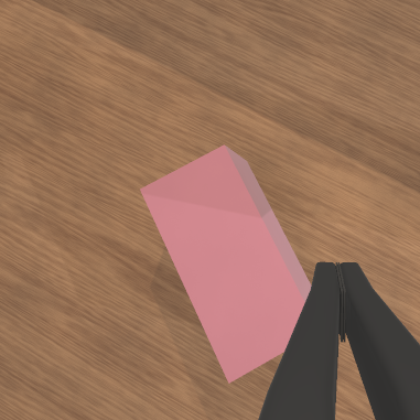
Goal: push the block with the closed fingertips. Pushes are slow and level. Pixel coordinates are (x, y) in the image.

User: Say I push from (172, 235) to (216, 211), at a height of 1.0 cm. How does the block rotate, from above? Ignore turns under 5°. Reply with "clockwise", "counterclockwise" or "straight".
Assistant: clockwise

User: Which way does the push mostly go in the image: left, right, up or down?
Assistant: right
